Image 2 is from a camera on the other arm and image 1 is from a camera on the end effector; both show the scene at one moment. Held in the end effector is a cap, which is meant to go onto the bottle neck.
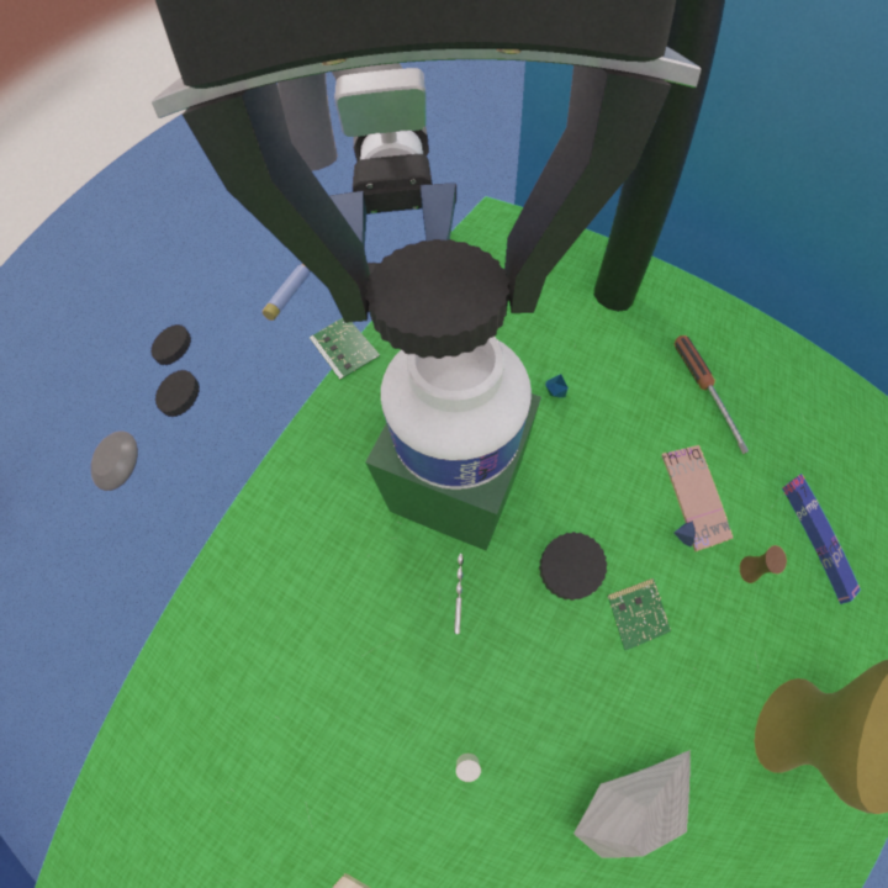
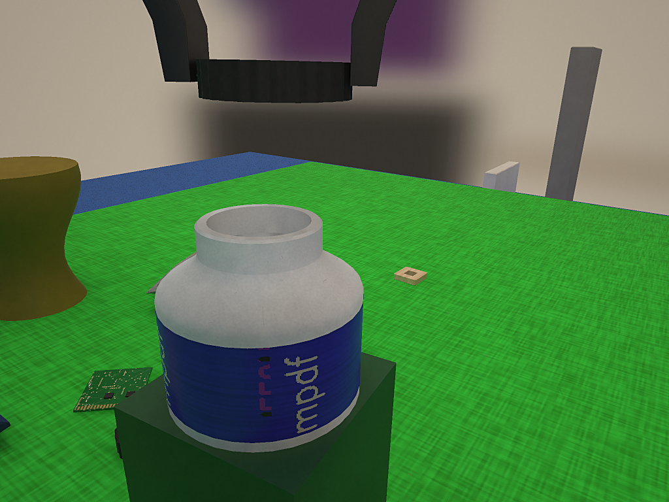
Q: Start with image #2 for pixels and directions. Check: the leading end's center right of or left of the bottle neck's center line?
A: Right

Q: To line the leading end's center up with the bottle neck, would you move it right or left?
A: Left

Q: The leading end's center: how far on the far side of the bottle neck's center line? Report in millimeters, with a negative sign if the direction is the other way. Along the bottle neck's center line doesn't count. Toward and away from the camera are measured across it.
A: +5.0

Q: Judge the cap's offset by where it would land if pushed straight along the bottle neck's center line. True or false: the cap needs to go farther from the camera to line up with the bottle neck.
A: False
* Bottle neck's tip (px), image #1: (455, 357)
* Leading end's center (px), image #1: (438, 304)
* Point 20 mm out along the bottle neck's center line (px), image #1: (454, 328)
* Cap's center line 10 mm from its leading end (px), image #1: (437, 285)
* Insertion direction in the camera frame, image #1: [0.03, 0.44, 0.90]
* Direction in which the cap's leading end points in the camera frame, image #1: [0.03, 0.44, 0.90]
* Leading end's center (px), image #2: (276, 97)
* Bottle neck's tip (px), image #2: (259, 220)
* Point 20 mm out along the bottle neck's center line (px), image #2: (257, 163)
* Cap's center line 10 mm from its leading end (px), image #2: (275, 65)
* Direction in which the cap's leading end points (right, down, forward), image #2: [-0.02, 0.94, 0.35]
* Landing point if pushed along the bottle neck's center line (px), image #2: (279, 215)
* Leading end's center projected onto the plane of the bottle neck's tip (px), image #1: (442, 369)
